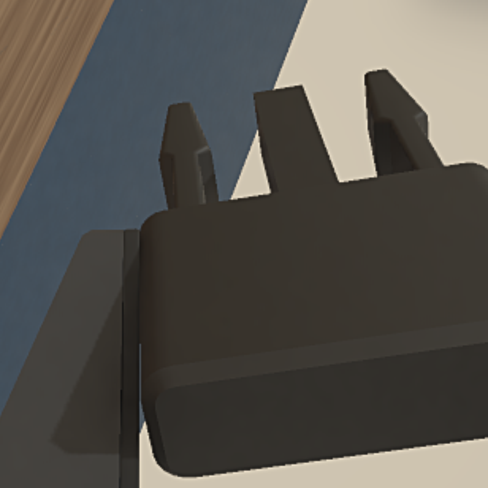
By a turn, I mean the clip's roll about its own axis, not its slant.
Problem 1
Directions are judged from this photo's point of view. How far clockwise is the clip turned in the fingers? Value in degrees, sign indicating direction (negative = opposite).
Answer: -10.1
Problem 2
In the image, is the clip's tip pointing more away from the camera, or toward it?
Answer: away
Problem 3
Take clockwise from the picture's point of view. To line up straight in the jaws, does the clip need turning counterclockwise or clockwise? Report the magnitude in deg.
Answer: clockwise, 10.1°
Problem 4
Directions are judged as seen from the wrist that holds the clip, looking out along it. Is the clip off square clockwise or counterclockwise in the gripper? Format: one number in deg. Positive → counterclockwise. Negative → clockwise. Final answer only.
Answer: 10.1
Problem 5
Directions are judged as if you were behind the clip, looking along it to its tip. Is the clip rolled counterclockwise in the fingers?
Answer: yes
